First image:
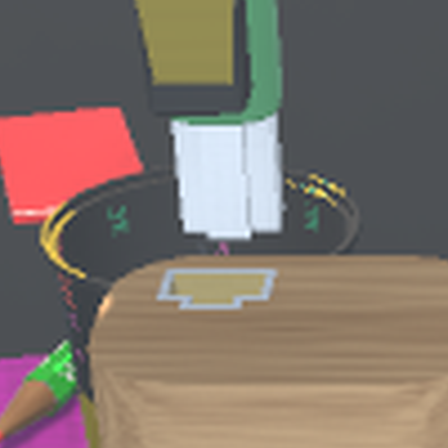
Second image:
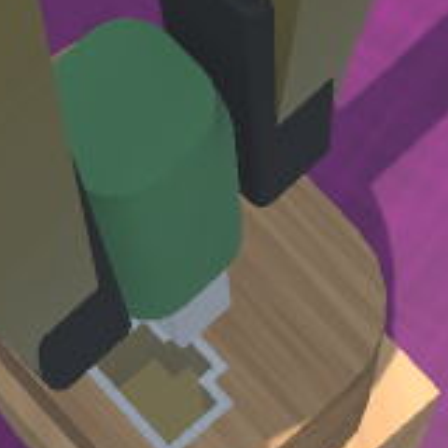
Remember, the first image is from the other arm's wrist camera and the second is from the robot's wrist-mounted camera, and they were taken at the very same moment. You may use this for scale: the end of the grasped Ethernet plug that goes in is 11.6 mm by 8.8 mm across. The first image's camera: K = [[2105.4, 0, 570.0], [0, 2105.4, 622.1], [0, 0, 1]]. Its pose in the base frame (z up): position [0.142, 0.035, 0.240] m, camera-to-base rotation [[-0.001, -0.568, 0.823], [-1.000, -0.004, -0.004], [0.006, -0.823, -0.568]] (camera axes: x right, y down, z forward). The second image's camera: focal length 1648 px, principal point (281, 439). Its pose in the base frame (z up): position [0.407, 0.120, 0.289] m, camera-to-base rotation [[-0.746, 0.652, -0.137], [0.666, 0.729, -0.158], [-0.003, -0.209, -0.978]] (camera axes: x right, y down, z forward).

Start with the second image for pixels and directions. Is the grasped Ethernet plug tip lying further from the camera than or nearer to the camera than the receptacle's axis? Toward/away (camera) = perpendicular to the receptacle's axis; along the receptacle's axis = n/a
Further
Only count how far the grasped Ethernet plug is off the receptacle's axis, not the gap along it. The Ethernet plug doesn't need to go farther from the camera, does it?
No, it doesn't.
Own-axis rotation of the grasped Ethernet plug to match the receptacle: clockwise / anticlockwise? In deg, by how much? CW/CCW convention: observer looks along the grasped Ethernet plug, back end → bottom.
Clockwise, 2 degrees
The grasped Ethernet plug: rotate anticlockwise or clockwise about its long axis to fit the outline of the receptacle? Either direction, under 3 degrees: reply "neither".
neither
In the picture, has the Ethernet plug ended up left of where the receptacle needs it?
No
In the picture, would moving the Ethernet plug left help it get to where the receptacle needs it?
Yes
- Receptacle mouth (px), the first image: (217, 284)
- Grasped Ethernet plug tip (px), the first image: (234, 221)
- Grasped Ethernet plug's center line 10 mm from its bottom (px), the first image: (227, 144)
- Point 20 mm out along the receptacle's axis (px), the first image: (202, 136)
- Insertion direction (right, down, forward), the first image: [-0.01, 0.82, 0.57]
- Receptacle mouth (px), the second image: (156, 383)
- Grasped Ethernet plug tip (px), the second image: (166, 286)
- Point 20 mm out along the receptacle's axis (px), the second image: (139, 330)
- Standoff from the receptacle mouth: 11.4 mm
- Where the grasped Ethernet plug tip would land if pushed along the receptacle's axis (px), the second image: (174, 319)
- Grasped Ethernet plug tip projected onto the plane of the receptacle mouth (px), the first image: (242, 305)
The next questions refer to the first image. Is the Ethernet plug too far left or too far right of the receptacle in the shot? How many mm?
Right, 2.9 mm
